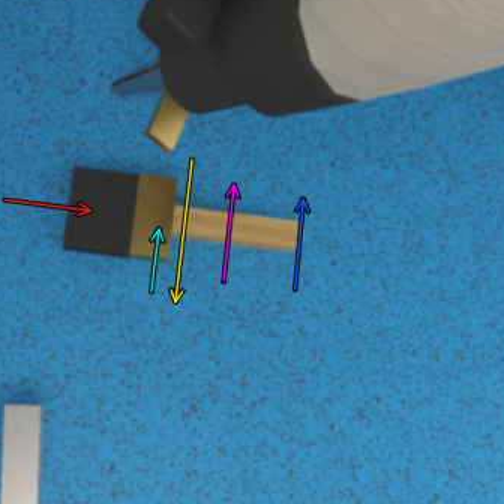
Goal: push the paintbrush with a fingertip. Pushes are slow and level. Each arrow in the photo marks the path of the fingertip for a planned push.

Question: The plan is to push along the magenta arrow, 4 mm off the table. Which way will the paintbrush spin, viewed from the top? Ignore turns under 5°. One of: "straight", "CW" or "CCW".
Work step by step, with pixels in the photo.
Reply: The push goes from [223, 282] to [234, 184].
In the photo, it goes mostly up.
The center of mass is at [159, 219].
The push's line passes right of the center of mass.
Pushing up, right of the center of mass, turns it counterclockwise.
Answer: CCW
